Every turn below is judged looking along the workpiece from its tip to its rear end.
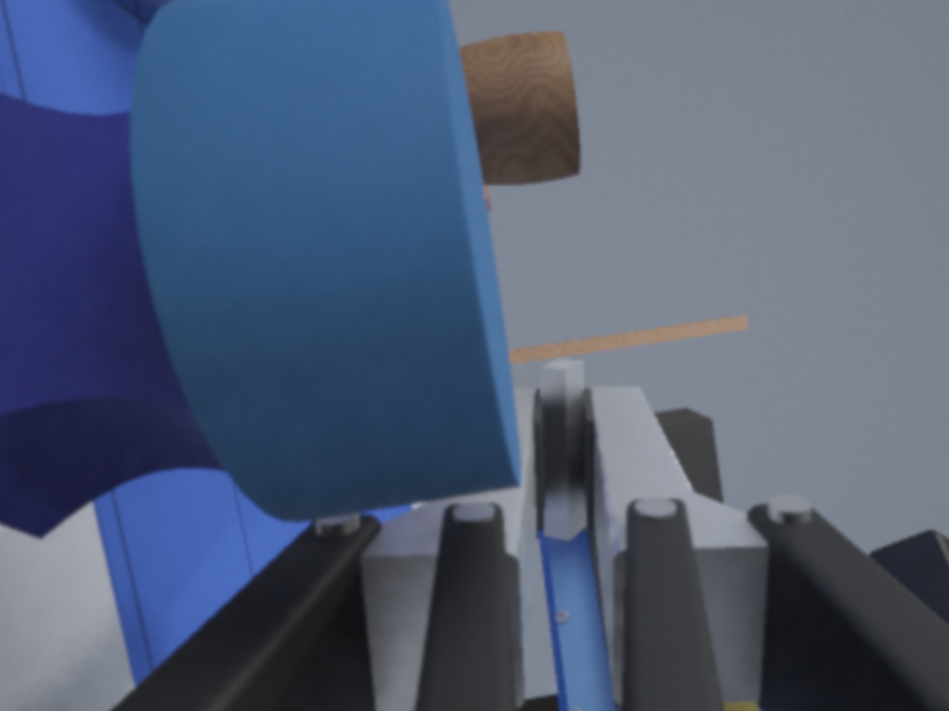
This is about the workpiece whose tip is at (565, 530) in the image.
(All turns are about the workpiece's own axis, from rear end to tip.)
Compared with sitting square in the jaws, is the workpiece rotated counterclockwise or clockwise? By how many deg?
27.8° counterclockwise
